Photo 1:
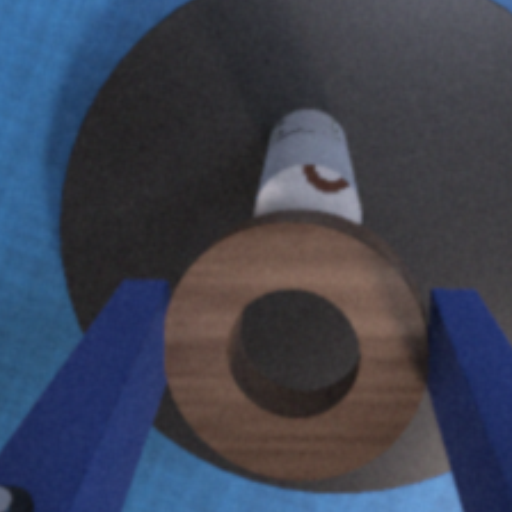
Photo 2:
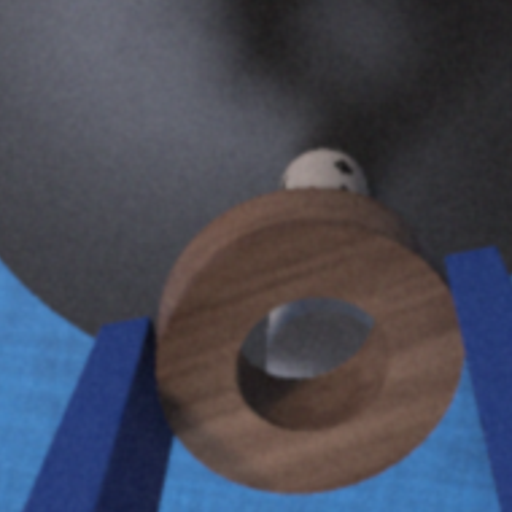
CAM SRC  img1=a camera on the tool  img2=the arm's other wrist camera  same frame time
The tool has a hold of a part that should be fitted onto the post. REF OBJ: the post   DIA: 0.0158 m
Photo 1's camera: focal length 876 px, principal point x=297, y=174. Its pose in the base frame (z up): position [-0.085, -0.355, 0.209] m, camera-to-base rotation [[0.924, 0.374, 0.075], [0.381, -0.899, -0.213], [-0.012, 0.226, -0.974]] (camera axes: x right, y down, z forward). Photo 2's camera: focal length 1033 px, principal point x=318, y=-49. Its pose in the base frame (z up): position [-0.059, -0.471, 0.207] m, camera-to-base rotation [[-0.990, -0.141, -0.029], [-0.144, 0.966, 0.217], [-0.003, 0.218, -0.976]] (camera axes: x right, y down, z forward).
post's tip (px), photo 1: x=307, y=216
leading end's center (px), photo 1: x=302, y=330
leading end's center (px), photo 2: x=303, y=315
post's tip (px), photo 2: x=324, y=363
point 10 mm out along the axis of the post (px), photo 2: x=325, y=411
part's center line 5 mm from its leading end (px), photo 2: x=308, y=341
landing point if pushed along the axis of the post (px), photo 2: x=305, y=271
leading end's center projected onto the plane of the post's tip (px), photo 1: x=302, y=303

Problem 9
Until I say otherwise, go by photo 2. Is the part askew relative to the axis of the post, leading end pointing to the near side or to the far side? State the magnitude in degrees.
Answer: near side, 3°

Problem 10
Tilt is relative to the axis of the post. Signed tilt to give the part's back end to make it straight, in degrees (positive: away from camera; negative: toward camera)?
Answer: -3°

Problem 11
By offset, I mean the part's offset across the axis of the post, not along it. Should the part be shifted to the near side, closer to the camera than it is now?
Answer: No

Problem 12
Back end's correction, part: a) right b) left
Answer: b

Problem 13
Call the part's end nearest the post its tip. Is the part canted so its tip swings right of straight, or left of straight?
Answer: Left

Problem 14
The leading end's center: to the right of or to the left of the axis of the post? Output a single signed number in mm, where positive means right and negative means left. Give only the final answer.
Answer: -3

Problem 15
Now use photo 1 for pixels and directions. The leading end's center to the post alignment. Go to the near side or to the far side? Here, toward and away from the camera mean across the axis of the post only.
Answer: near side

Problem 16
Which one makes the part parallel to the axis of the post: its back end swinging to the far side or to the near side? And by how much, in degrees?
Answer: far side, 4°

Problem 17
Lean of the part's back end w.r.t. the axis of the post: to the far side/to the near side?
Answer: near side
